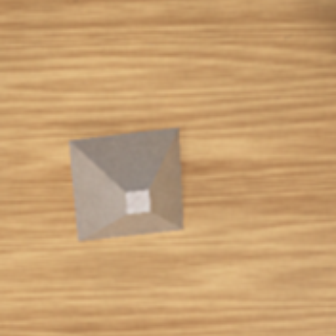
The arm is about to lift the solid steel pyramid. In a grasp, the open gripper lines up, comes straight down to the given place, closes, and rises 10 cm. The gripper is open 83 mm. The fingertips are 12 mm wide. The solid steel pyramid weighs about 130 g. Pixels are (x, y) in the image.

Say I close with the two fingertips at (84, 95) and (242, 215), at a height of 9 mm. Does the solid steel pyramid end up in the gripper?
No
